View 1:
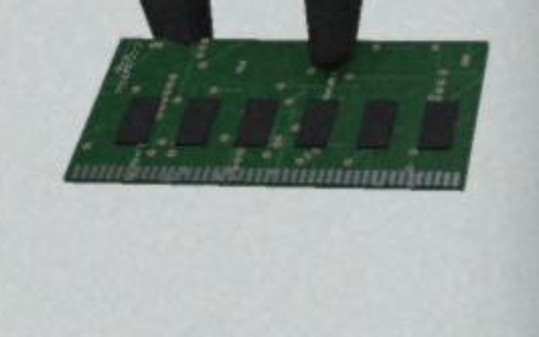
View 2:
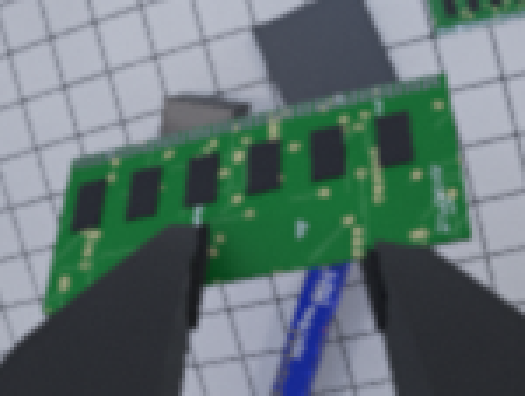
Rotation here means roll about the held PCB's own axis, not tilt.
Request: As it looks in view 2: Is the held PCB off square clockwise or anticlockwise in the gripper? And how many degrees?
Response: anticlockwise, 20°
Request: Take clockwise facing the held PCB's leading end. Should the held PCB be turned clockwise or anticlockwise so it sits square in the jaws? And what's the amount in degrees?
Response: anticlockwise, 20°
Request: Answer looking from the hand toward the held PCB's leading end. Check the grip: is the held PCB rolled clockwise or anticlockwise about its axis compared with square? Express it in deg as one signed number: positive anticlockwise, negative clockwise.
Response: 20
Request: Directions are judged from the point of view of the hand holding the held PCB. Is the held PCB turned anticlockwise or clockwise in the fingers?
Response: anticlockwise
